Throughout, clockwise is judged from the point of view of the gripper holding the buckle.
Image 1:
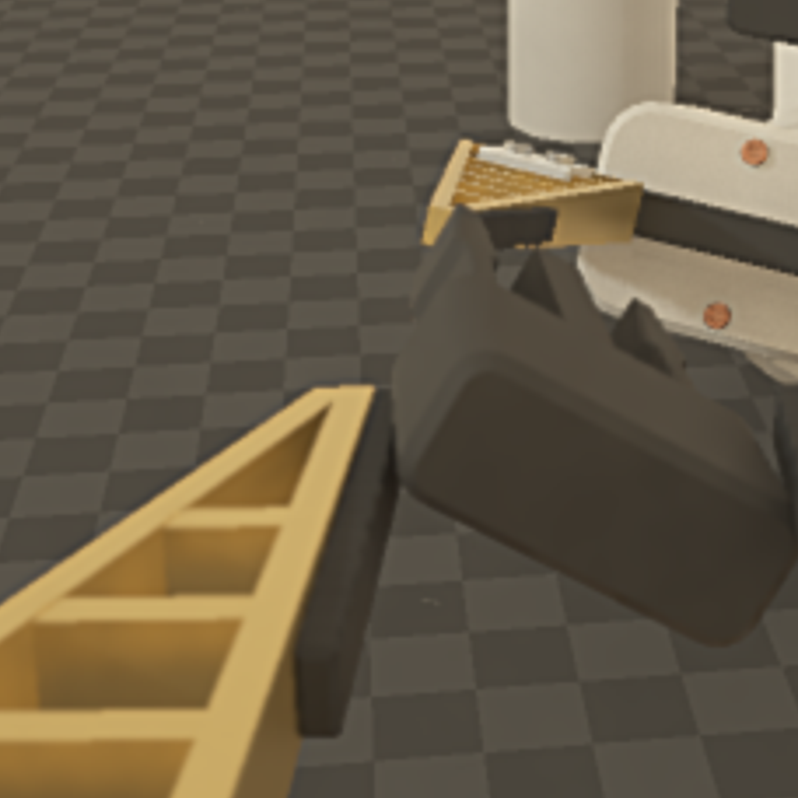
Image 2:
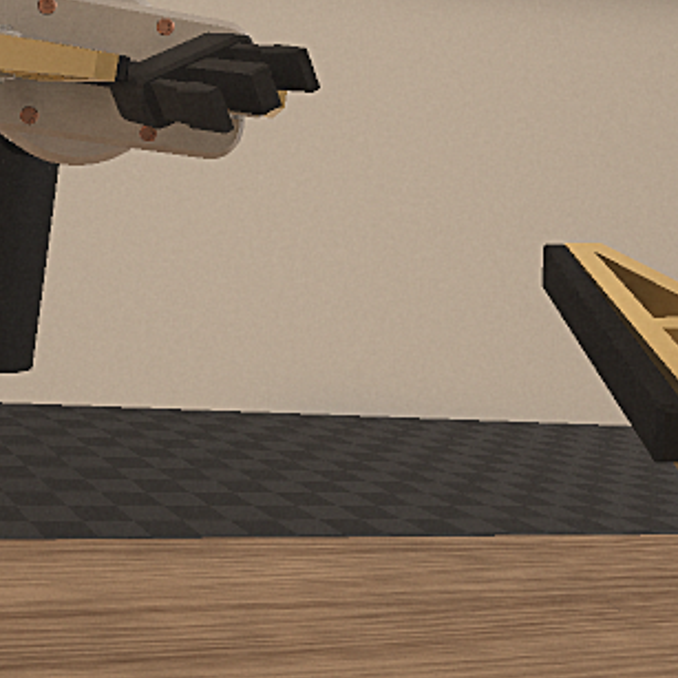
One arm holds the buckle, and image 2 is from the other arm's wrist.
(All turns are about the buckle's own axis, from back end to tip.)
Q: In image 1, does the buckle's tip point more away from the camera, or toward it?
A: Away

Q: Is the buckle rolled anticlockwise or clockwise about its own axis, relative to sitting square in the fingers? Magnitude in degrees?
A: Clockwise, 32 degrees
